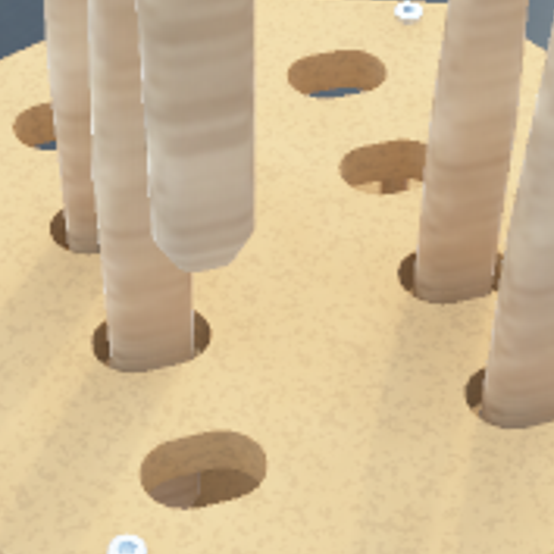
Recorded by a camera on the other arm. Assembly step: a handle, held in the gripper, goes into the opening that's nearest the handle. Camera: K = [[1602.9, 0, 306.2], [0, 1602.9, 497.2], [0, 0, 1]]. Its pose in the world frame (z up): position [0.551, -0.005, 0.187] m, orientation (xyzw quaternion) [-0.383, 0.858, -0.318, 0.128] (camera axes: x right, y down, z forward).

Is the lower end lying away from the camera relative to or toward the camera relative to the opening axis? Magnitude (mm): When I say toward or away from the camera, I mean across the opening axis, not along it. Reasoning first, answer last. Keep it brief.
Lower end at [204, 257], opening at [203, 468]
Gap along the axis ≈ 29.5 mm
Pushed straight in, it lands at [210, 441]
Its miss has a component of 27.4 px away from the camera
Scale that way ≈ 6.19 px/mm
Offset = 27.4 / 6.19 = 4.4 mm
Answer: Away, 4.4 mm
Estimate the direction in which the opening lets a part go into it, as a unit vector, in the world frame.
[0.00, 0.00, -1.00]
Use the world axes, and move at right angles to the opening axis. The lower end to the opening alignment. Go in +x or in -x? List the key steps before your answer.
Move right ≈ -1.0 mm, along [-0.62, -0.78, 0.00]
Move away from the camera ≈ -4.4 mm, along [0.78, -0.62, 0.00]
x: -1.0 × -0.62 + -4.4 × 0.78 = -2.8 mm
Answer: -x
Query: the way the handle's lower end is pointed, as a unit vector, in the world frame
[0.00, 0.00, -1.00]
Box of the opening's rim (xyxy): [139, 430, 267, 509]
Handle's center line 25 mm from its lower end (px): [198, 60]
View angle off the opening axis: 41°
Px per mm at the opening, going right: 8.4
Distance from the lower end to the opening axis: 4.5 mm
